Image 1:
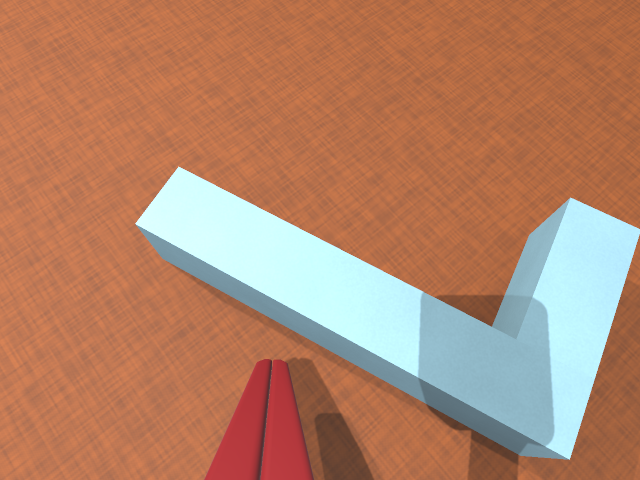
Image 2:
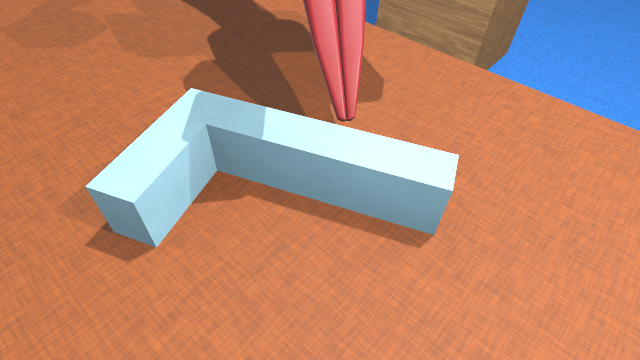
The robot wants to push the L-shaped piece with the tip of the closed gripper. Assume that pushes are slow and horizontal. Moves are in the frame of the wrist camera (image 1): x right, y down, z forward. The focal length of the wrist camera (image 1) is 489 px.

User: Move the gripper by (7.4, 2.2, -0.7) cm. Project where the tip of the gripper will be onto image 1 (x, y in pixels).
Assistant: (530, 448)

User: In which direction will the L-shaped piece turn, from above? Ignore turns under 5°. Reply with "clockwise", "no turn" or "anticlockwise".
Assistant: no turn

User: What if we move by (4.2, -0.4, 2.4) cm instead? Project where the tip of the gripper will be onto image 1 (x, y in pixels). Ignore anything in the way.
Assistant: (398, 335)
